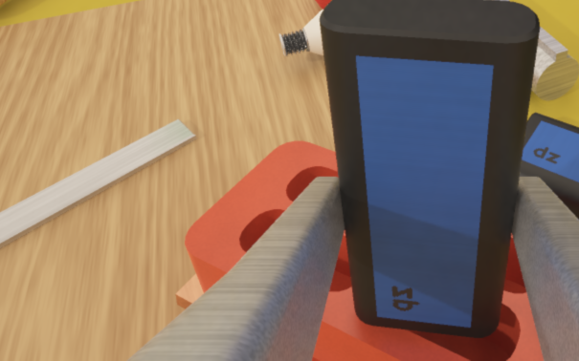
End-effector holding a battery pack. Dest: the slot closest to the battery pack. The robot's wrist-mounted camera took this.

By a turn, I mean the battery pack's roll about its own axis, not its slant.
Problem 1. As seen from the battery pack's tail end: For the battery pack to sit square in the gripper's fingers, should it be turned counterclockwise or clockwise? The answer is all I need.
Counterclockwise
